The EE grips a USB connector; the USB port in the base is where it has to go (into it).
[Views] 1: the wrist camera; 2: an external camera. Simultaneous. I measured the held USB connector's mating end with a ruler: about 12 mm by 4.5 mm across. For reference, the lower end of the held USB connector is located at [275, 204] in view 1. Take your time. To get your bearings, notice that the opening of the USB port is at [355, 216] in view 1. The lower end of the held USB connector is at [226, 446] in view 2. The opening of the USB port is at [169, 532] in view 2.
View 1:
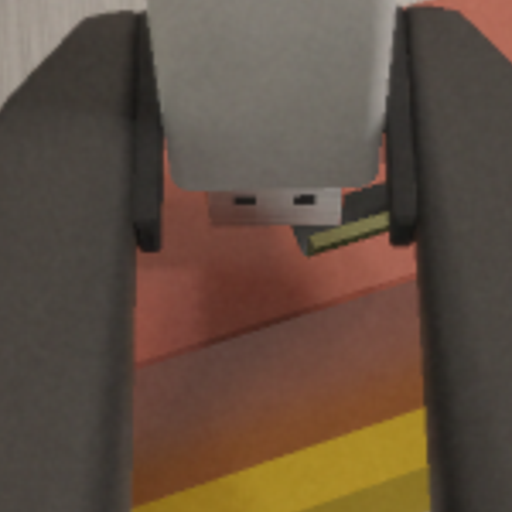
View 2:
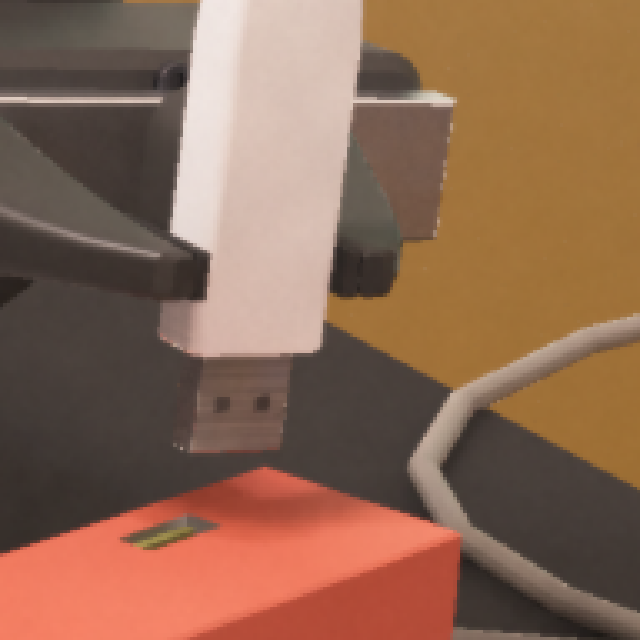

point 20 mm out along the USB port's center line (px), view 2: [181, 364]

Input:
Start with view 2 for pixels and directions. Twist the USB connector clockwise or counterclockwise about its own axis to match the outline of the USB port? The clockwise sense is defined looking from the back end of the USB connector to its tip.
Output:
counterclockwise
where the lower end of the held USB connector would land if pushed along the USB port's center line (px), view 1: [268, 243]
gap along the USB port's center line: 8.2 mm

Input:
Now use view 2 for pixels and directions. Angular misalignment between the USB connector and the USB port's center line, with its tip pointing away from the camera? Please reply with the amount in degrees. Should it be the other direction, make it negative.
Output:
-4

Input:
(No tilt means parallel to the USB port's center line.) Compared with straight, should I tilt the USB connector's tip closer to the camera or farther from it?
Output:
Farther from the camera.
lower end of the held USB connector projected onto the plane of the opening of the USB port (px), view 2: [221, 514]

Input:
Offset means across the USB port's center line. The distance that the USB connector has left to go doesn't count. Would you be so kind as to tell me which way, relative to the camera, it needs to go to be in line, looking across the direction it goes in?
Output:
Toward the camera
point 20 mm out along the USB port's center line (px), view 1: [381, 113]
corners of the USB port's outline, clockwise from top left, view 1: [284, 211], [404, 175], [425, 220], [304, 258]
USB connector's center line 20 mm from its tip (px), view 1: [273, 99]
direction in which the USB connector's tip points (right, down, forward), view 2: [-0.10, 0.95, 0.30]

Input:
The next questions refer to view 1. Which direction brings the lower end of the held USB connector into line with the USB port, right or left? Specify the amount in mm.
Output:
7.6 mm right

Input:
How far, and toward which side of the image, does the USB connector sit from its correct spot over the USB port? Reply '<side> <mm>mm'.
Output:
left 7.6mm

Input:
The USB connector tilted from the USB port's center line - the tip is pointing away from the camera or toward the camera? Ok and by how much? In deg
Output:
3 degrees away

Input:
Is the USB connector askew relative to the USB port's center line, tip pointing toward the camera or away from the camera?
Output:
away
